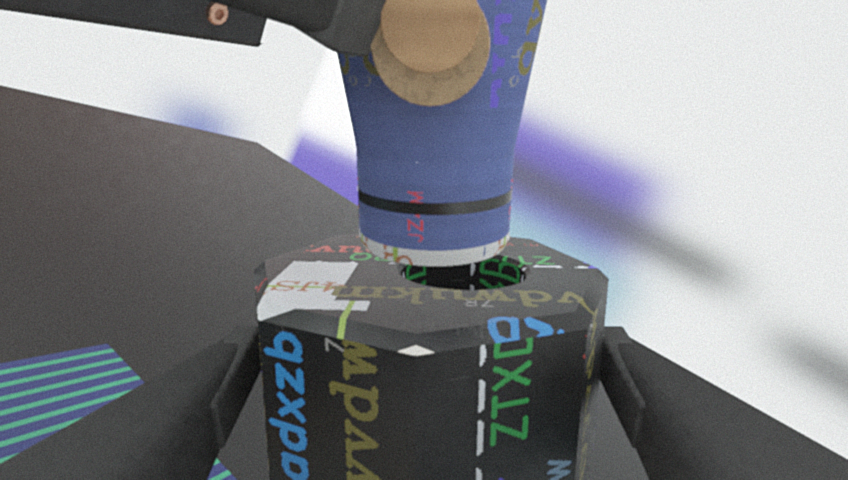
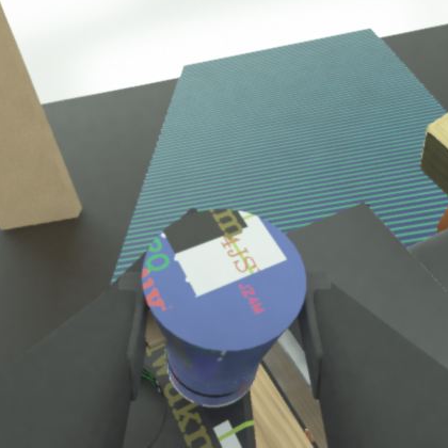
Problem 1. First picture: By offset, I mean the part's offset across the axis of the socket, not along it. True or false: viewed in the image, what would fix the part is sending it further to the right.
True
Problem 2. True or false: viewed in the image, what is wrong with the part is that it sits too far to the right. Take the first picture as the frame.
False
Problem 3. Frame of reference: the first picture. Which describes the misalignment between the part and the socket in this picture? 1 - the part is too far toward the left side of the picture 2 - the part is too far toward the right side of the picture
1
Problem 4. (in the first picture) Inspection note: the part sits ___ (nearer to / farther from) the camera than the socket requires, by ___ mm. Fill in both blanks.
Nearer to, 27.3 mm
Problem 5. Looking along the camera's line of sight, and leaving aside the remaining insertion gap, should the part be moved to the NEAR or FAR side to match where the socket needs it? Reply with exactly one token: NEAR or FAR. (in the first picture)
FAR
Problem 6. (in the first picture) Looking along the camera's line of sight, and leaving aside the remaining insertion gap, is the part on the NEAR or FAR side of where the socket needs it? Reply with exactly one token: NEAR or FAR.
NEAR
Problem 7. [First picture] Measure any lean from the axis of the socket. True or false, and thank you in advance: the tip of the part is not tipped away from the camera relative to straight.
False
